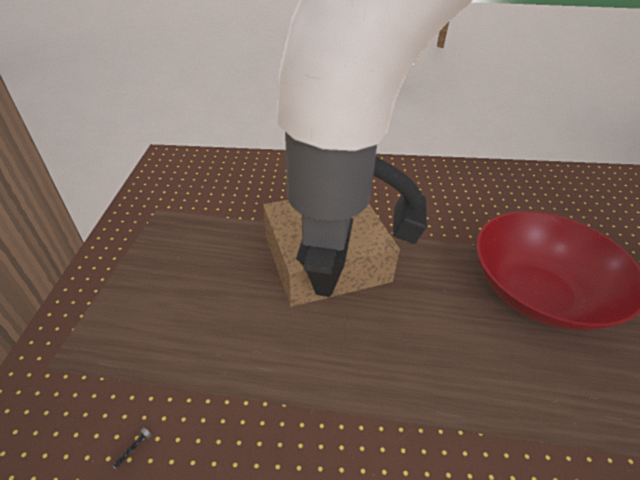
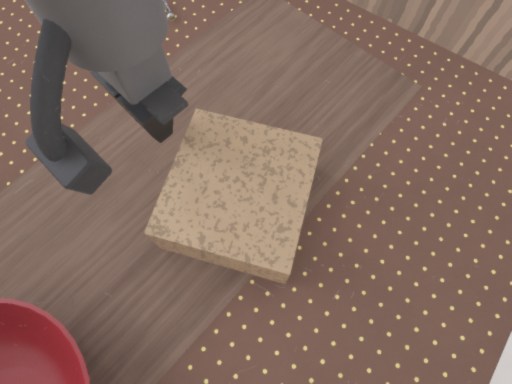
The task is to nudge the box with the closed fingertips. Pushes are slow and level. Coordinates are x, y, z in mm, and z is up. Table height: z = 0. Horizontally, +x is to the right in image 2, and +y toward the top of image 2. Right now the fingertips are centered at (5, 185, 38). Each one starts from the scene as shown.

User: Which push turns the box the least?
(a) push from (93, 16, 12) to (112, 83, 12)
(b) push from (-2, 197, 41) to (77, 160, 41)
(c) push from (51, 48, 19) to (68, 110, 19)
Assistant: (c)
